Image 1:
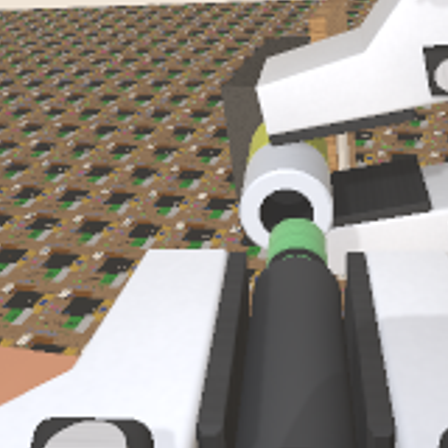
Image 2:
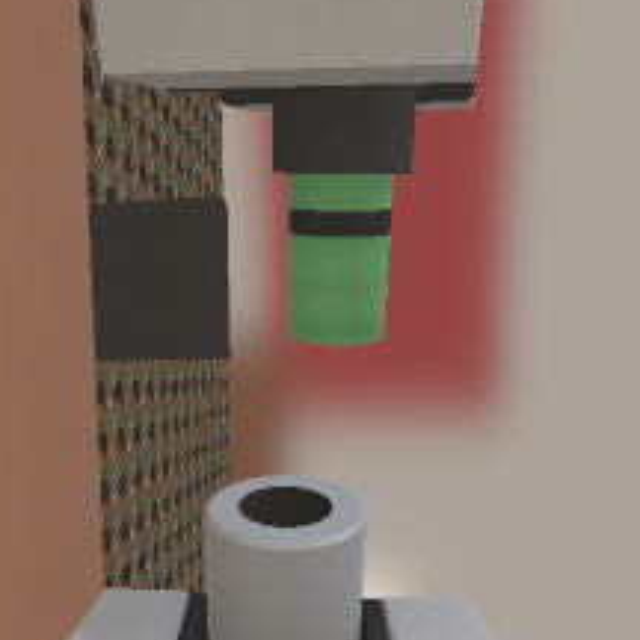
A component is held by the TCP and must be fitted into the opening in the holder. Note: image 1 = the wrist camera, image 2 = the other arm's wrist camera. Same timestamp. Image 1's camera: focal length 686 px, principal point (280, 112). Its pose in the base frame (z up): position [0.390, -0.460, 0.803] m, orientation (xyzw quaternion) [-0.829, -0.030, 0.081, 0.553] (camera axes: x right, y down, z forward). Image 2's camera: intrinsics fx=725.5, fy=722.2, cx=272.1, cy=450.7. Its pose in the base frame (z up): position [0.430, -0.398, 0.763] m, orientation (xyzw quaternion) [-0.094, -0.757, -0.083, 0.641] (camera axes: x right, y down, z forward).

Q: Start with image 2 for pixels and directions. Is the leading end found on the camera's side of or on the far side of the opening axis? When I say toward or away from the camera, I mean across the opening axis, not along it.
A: camera's side
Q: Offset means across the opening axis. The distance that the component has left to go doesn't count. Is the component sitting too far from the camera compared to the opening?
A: No
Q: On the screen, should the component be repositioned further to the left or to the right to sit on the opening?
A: It should be repositioned further to the left.
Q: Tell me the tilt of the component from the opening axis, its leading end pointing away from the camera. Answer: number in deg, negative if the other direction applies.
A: 0
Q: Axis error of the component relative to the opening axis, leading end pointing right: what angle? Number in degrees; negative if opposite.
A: 0
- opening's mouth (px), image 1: (286, 214)
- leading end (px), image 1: (297, 242)
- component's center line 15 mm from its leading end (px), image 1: (296, 320)
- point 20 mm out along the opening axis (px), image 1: (283, 297)
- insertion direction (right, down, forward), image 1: [0.03, -0.32, 0.95]
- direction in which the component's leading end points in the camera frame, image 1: [0.03, -0.32, 0.95]
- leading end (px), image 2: (335, 335)
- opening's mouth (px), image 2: (285, 505)
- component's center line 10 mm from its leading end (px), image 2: (340, 185)
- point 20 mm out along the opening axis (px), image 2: (288, 252)
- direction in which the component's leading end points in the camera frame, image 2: [0.00, 0.93, 0.37]
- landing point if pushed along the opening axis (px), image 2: (328, 519)
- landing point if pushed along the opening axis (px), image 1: (297, 189)
